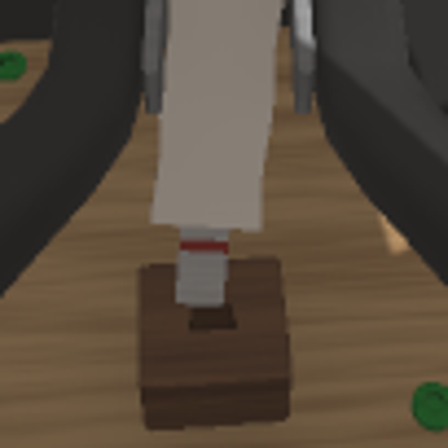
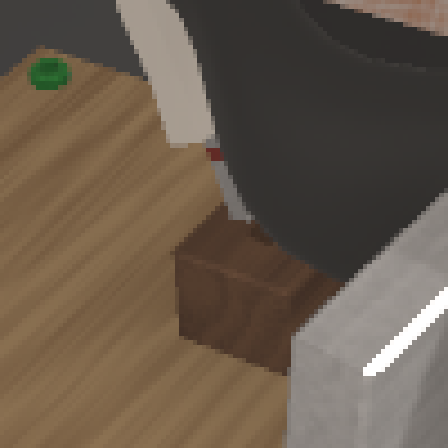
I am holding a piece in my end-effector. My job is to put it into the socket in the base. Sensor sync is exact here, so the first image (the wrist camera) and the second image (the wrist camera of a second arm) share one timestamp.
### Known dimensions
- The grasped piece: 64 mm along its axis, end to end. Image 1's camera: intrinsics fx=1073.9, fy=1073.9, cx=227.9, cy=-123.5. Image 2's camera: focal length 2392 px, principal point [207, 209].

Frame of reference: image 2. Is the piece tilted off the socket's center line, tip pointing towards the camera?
yes
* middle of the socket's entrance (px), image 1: [212, 316]
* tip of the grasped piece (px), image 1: [198, 297]
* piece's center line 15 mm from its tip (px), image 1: [210, 159]
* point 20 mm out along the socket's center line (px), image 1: [208, 201]
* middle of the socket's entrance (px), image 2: [270, 227]
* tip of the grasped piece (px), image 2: [254, 211]
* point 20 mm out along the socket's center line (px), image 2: [262, 45]
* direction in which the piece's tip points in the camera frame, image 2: [0.34, 0.90, 0.27]
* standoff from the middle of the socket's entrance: 2.4 mm
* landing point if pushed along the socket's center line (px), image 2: [255, 232]
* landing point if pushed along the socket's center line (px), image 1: [199, 309]
